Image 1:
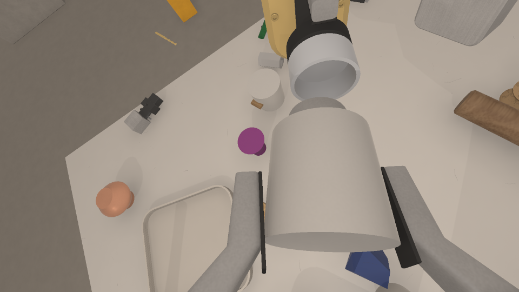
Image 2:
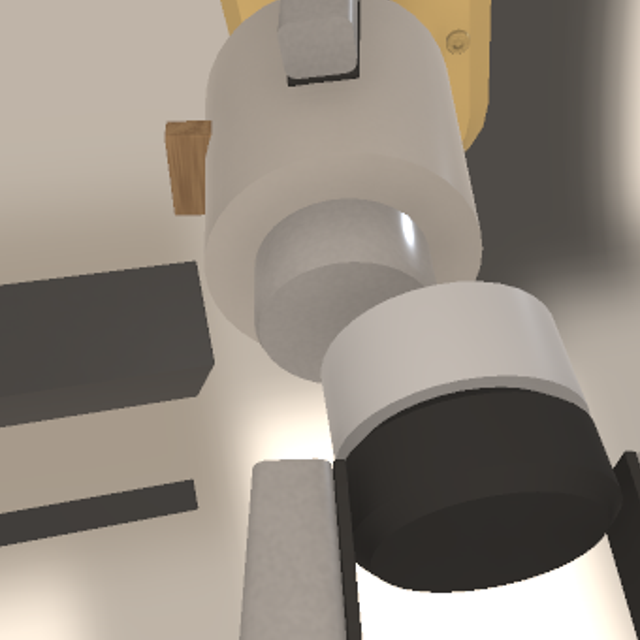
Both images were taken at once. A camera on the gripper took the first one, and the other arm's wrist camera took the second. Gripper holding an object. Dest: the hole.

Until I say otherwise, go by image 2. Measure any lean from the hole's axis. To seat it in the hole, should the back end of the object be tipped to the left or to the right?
left
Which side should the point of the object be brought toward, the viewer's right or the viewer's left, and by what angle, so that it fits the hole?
The viewer's right, 4°
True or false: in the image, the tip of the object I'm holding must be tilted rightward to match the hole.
True
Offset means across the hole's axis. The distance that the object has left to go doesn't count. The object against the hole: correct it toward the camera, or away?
toward the camera
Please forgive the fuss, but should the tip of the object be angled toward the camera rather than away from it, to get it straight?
No
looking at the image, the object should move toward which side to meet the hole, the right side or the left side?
the right side
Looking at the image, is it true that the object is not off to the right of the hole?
Yes
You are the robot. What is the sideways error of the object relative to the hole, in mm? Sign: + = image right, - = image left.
-9.8 mm
